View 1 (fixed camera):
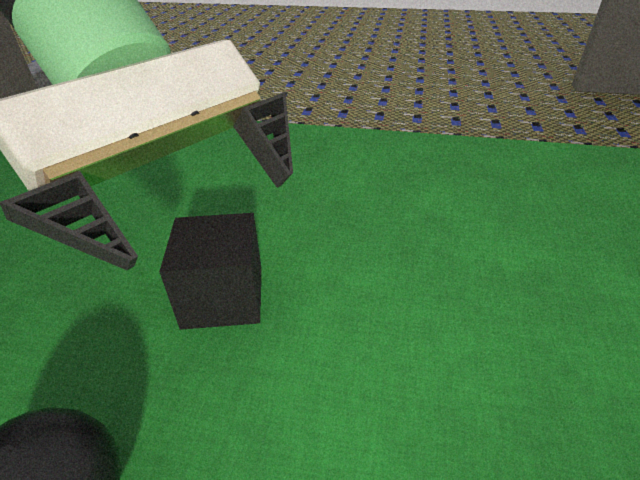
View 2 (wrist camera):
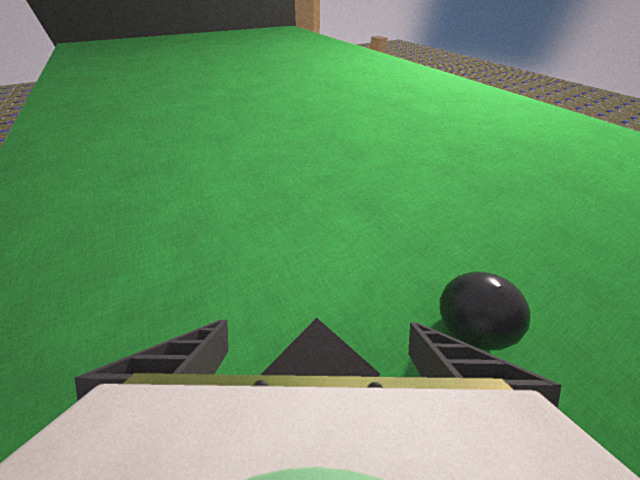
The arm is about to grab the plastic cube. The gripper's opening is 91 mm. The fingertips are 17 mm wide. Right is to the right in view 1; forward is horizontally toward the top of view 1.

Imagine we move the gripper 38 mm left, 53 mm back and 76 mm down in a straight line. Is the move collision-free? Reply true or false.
false
